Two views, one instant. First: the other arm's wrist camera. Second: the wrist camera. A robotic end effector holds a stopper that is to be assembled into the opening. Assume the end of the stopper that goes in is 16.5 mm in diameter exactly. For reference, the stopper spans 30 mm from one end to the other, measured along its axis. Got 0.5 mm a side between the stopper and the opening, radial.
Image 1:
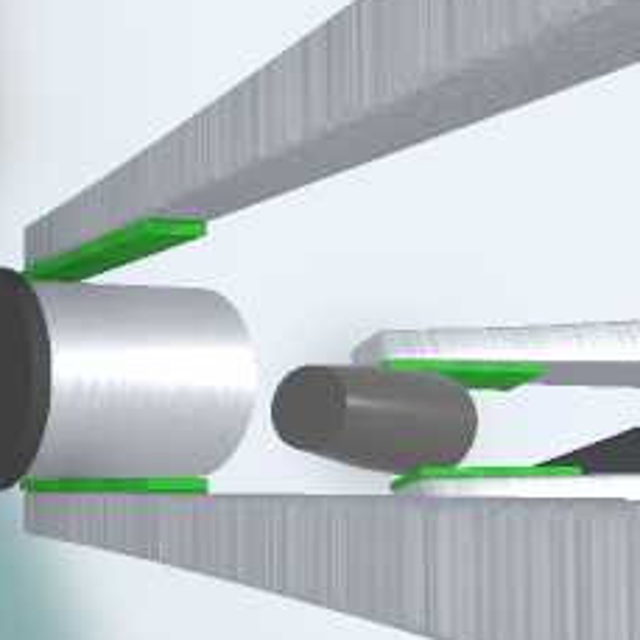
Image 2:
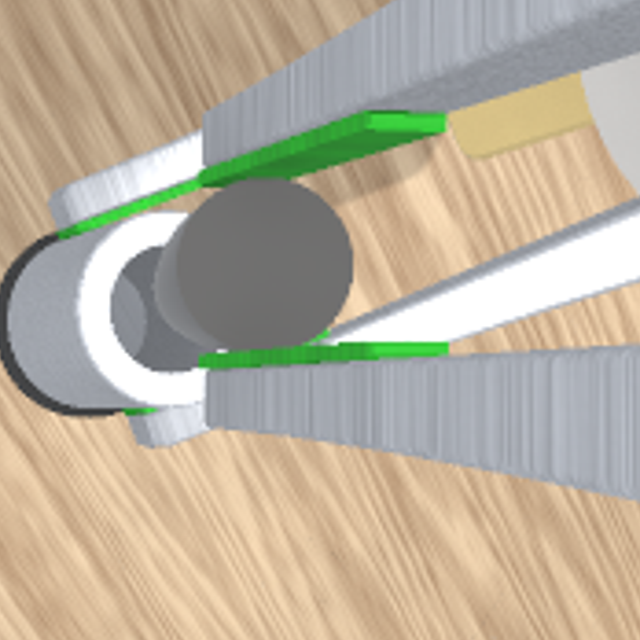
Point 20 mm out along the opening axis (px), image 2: (236, 298)
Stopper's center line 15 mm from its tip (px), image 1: (368, 416)
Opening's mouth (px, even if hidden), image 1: (195, 383)

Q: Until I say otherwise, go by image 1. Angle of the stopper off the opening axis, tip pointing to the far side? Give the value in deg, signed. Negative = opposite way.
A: -12.9

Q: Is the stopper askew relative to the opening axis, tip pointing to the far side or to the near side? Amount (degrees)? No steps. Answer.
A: Near side, 12.9 degrees
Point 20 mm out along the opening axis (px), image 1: (311, 385)
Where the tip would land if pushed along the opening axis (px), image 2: (135, 299)
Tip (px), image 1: (307, 407)
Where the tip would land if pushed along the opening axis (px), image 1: (177, 405)
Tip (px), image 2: (208, 286)

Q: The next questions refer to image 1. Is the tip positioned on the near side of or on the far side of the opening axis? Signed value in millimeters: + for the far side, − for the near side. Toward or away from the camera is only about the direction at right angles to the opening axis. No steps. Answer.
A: +4.1

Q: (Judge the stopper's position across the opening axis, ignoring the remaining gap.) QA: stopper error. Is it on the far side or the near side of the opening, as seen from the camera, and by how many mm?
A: Far side, 4.1 mm

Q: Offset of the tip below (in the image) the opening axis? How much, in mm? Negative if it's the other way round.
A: +3.2

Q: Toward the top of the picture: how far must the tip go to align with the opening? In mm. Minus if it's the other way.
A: +3.2
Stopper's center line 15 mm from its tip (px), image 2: (234, 276)
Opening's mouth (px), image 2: (170, 309)

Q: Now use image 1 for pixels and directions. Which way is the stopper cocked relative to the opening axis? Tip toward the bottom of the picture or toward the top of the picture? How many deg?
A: Up, 5.5 degrees

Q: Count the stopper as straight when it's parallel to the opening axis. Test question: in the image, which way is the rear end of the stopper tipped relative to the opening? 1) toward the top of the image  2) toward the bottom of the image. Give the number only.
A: 2
